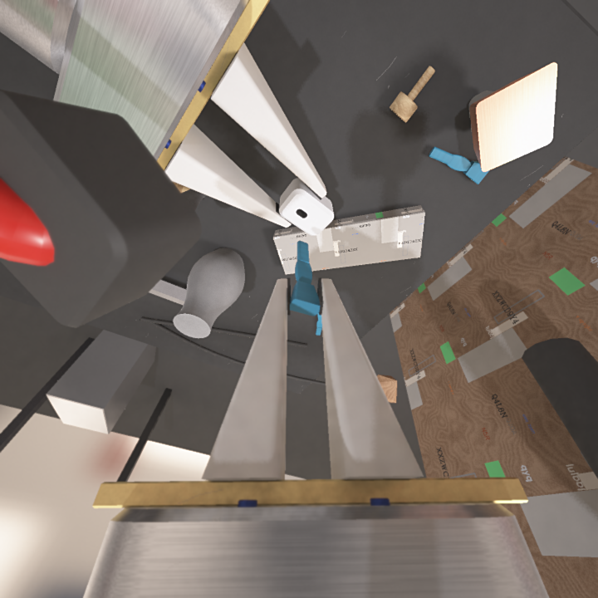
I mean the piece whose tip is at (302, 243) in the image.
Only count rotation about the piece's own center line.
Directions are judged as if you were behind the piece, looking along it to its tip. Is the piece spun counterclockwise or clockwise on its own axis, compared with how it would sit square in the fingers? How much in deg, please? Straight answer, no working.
25° clockwise
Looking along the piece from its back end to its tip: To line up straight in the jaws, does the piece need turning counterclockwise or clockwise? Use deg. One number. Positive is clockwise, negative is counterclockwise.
-25
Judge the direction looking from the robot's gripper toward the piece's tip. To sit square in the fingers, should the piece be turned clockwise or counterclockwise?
Counterclockwise
